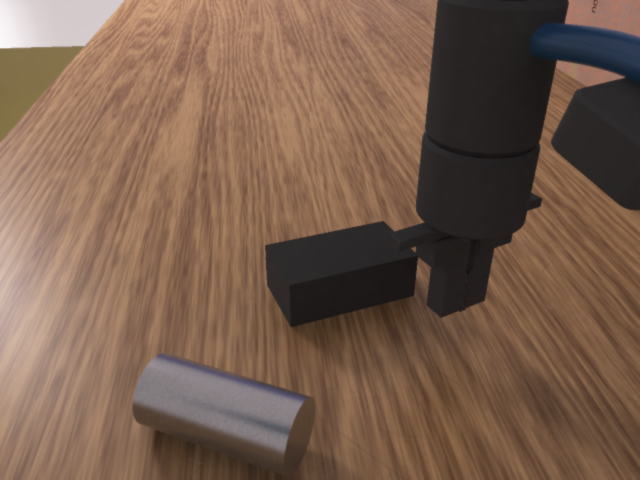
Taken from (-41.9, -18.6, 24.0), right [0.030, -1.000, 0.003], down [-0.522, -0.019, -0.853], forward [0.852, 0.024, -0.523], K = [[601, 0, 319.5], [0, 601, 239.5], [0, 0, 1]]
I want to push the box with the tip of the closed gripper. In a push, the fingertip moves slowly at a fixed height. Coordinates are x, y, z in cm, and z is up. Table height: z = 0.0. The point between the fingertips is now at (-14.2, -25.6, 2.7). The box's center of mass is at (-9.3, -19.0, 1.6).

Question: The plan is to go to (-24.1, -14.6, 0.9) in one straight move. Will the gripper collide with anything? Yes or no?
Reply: Yes
